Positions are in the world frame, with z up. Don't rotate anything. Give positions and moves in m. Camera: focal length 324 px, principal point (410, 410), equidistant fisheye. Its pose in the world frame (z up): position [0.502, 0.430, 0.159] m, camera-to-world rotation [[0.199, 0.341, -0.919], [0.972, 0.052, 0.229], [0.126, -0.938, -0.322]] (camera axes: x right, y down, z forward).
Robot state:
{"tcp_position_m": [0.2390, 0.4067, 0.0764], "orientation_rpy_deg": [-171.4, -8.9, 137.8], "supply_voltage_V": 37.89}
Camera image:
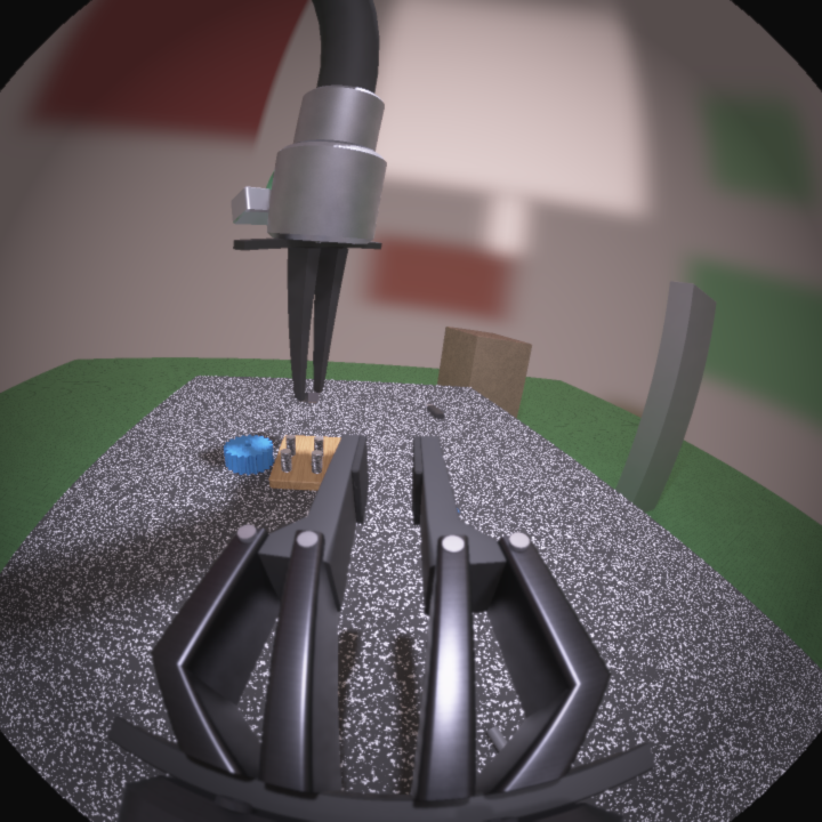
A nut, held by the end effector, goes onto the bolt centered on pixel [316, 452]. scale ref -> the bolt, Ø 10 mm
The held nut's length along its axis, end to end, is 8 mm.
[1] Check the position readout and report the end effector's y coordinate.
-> 0.4067
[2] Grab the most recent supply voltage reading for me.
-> 37.89 V
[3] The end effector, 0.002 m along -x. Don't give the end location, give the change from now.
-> [-0.0020, 0.0000, 0.0000]
